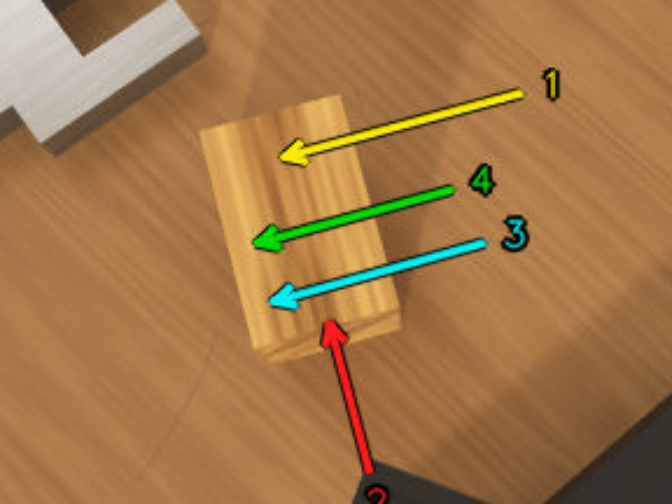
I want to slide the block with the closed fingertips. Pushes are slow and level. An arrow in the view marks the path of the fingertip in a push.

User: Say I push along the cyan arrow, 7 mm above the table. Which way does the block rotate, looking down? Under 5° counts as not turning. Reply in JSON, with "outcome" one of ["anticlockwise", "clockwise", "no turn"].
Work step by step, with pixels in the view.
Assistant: The push goes from [482, 243] to [274, 301].
In the view, it goes mostly left.
The center of mass is at [305, 236]. Projected to the push's height, it's at [309, 245].
The push's line passes below the center of mass.
Pushing left, below the center of mass, turns it clockwise.
Answer: {"outcome": "clockwise"}
